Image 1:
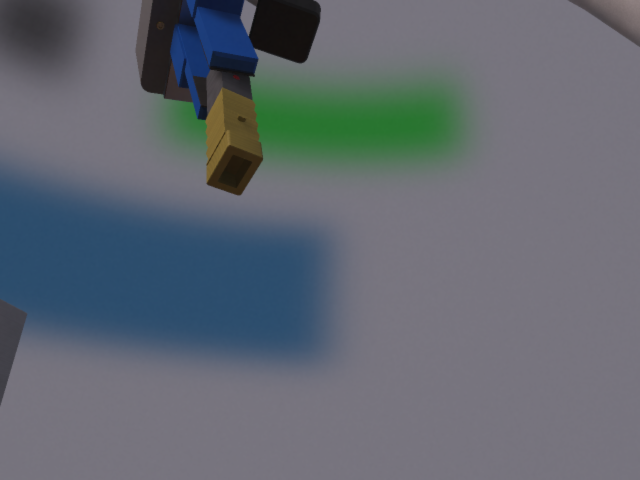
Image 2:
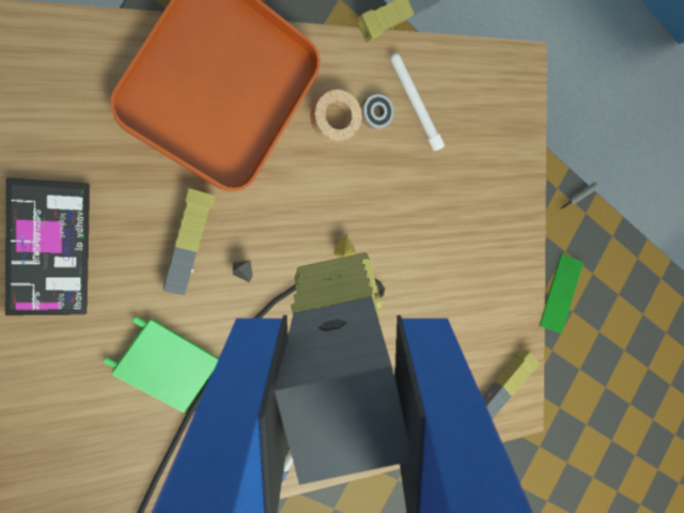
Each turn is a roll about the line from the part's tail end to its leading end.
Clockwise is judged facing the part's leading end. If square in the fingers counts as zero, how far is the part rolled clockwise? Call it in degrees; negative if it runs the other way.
12
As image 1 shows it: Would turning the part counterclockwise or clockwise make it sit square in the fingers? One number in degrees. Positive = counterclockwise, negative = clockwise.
12
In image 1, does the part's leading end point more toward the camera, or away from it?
Toward
